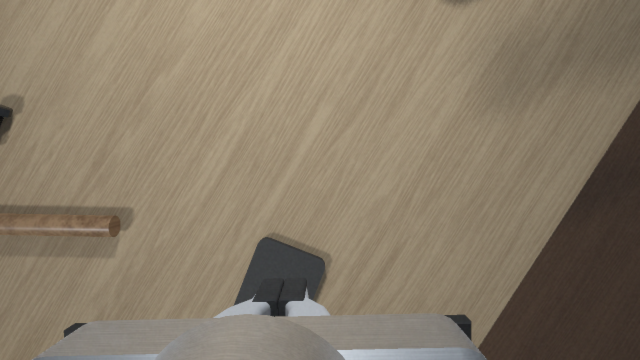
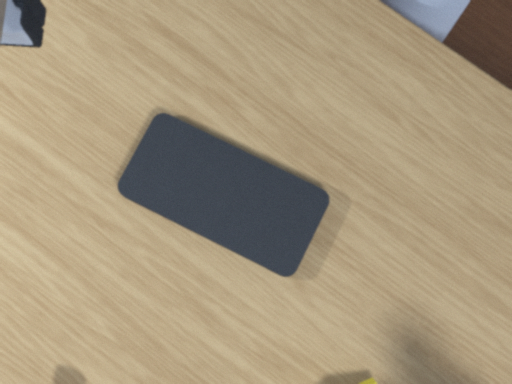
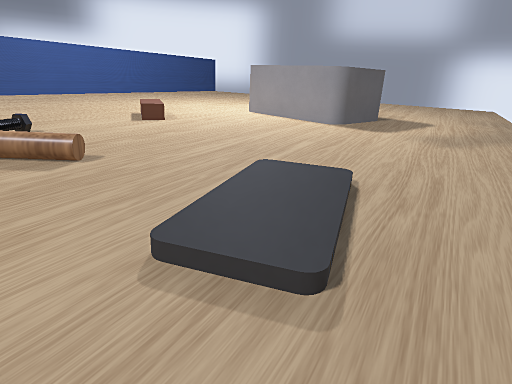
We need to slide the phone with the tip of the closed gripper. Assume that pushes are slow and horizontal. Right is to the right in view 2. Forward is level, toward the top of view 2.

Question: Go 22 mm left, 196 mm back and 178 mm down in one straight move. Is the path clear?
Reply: No
